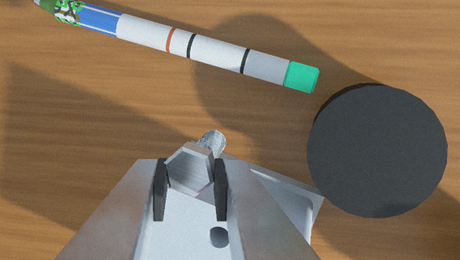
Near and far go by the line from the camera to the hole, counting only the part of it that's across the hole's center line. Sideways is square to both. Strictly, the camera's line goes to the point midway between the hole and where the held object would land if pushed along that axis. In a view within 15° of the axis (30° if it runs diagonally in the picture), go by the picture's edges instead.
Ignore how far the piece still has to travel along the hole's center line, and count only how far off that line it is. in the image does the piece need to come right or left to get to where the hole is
right

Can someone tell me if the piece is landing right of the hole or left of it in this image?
It's landing left of it.

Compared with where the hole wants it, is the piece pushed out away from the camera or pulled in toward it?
Pulled in

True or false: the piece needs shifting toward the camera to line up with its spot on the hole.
False

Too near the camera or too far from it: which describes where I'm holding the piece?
Too near the camera.
